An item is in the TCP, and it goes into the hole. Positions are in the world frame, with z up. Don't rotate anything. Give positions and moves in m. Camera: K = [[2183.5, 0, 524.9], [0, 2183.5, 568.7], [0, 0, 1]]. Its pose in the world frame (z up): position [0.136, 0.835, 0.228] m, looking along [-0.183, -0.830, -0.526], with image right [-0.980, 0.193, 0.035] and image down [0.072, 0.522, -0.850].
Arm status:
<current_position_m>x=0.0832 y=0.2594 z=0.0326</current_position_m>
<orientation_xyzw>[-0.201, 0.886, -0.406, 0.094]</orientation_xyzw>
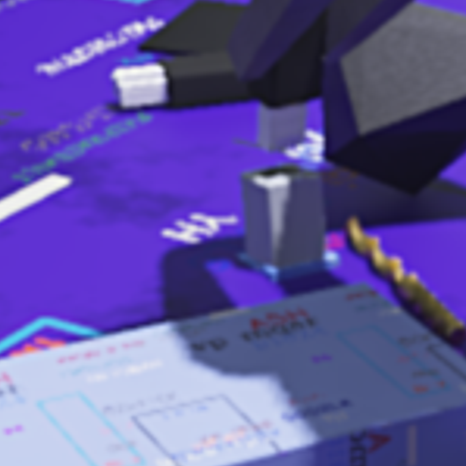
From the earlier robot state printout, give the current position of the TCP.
x=0.0832 y=0.2594 z=0.0326
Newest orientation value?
[-0.201, 0.886, -0.406, 0.094]
